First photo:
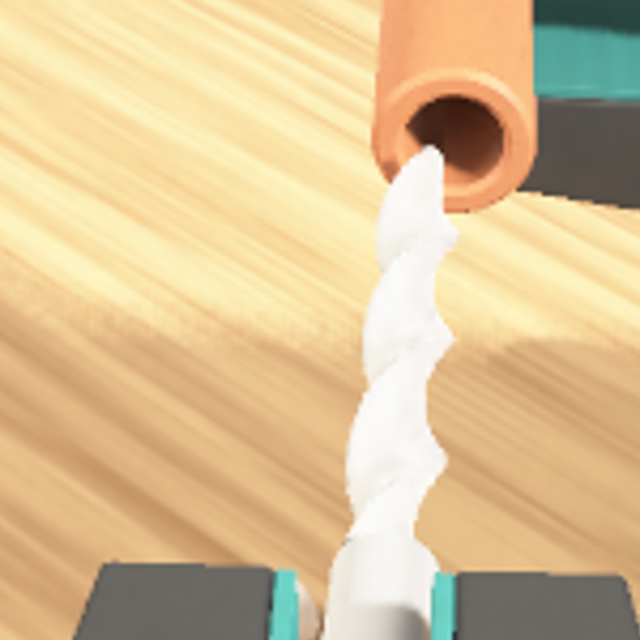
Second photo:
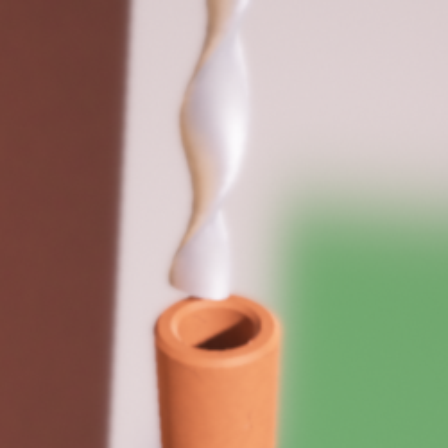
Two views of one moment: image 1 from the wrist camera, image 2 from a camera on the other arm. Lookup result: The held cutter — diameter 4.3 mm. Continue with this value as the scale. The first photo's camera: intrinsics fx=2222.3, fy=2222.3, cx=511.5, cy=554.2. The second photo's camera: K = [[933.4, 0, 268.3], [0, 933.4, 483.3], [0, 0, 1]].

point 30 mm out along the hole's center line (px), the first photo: (445, 495)

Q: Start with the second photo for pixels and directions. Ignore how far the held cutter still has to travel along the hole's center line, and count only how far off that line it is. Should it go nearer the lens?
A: Yes

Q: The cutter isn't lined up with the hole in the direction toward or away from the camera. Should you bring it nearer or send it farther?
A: Nearer
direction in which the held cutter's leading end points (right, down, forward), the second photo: [-0.13, 0.73, 0.67]
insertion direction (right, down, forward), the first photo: [-0.01, -0.64, 0.76]
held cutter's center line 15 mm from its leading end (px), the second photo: (219, 65)

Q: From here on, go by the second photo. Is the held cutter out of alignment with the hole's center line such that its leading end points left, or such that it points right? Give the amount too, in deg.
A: left, 6°

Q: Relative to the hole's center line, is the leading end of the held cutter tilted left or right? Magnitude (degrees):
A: left, 6°
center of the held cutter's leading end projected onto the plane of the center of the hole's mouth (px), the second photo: (198, 311)
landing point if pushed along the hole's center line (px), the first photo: (424, 165)
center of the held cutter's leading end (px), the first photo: (423, 183)
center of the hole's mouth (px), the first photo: (453, 146)

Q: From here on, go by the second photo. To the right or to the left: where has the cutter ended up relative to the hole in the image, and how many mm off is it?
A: To the left, 1 mm

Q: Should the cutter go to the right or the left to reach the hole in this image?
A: The right
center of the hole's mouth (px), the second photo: (216, 324)
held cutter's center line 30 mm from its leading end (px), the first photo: (394, 486)
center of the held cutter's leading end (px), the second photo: (198, 289)

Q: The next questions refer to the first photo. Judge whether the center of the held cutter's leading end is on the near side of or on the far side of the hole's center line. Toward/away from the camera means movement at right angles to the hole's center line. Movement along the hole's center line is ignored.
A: far side

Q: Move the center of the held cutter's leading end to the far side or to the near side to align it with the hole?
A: near side
